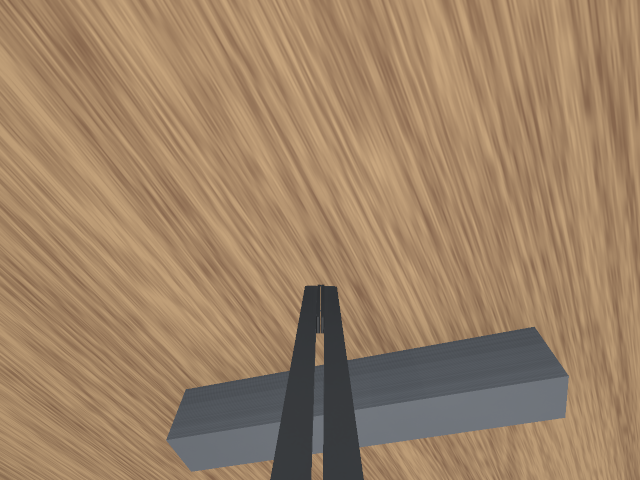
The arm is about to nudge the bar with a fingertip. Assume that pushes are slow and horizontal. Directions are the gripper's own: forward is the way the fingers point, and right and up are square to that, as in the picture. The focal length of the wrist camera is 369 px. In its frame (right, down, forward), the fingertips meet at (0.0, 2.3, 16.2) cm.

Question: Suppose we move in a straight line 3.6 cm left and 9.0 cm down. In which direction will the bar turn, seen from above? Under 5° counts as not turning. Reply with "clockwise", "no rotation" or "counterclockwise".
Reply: counterclockwise

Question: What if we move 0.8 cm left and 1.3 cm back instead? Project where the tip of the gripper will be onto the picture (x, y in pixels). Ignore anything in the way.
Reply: (300, 312)

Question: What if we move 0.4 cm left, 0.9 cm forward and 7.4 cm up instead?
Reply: (314, 113)

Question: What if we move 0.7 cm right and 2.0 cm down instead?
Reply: (334, 326)
